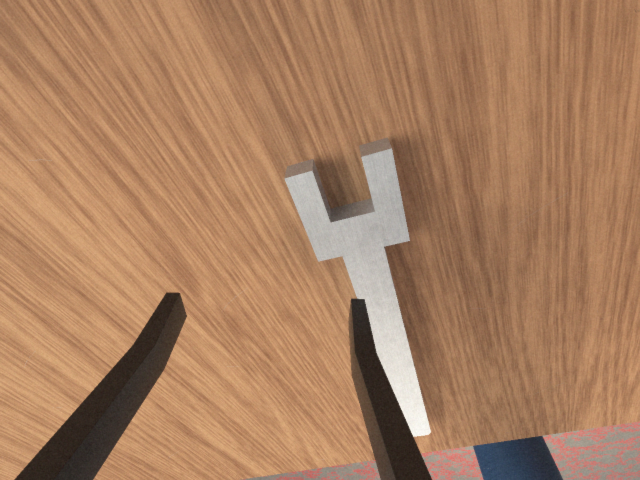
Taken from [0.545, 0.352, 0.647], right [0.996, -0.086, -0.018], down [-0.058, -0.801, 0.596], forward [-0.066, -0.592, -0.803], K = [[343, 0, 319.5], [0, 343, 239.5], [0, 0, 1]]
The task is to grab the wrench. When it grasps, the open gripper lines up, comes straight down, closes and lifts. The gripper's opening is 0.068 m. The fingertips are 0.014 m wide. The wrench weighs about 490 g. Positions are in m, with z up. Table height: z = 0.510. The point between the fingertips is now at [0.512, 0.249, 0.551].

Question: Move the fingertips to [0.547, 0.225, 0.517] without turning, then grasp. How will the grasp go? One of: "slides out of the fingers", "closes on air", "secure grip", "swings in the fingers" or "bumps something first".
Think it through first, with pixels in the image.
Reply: Open fingertips: [285, 283] and [415, 288]
Their height above the table: 0.007 m
Way in: clear.
The fingers overlap it by 0.004 m from their tips.
Width at the pads: 0.026 m
Once gripped, the pads press on it about 20° from head-on.
Weight: about 490 g
Center of mass: [386, 325], 0.035 m horizontally from the middle of where it's gripped
That's more twist than the pads can resist.
Answer: swings in the fingers

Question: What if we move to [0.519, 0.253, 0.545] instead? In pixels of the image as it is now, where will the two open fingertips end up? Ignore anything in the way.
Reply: [201, 285] and [365, 291]

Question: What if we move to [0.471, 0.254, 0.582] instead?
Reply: [29, 368] and [231, 375]
